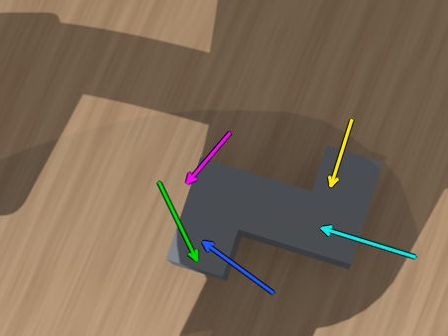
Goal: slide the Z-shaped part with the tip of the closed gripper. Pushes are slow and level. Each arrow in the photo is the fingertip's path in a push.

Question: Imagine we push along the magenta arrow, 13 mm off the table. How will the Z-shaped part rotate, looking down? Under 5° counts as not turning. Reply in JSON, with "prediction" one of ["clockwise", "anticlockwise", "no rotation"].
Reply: {"prediction": "anticlockwise"}
